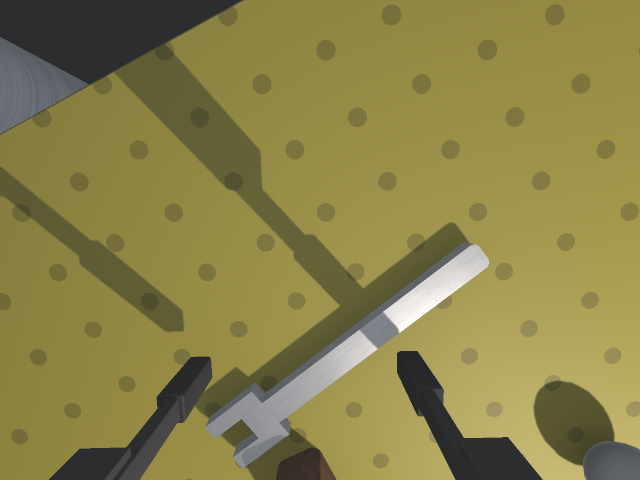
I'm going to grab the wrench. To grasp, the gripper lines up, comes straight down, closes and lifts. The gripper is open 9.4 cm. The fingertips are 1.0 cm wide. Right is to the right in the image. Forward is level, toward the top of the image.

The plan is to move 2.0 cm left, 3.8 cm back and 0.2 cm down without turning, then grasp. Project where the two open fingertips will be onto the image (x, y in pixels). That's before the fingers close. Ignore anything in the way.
(179, 433) and (355, 428)

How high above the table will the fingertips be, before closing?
1.4 cm

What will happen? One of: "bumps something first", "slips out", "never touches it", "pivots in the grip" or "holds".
never touches it

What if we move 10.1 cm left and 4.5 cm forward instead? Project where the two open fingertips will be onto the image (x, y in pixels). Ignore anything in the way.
(3, 280) and (194, 275)

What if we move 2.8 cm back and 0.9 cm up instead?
(207, 433) and (400, 428)
